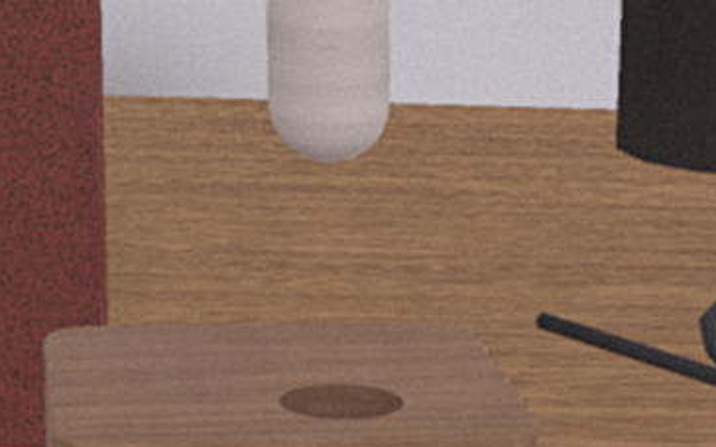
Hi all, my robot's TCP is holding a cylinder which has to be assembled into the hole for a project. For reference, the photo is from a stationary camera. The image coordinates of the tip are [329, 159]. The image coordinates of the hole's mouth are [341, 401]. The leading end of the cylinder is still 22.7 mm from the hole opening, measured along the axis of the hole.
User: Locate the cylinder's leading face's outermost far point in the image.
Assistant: [329, 156]

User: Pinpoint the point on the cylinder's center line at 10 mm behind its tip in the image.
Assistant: [328, 53]

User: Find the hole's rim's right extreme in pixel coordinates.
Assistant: [403, 402]

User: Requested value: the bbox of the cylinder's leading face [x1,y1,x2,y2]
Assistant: [317, 156, 341, 162]

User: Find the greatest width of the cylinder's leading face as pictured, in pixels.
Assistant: 24 px

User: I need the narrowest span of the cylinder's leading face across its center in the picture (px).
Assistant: 6 px

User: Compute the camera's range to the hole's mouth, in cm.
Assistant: 24.4 cm

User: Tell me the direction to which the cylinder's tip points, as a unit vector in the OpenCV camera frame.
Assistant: [-0.03, 0.91, 0.41]

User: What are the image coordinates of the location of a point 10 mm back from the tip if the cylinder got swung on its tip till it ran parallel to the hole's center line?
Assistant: [330, 52]

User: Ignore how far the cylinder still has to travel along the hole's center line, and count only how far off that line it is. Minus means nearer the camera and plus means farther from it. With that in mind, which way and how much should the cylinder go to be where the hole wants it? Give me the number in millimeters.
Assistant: -3.9 mm

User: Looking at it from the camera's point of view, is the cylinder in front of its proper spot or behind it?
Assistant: behind

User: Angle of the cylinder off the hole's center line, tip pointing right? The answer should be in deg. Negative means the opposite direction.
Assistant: 1

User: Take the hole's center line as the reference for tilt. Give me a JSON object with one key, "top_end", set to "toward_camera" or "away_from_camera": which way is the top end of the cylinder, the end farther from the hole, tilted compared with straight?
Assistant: {"top_end": "toward_camera"}
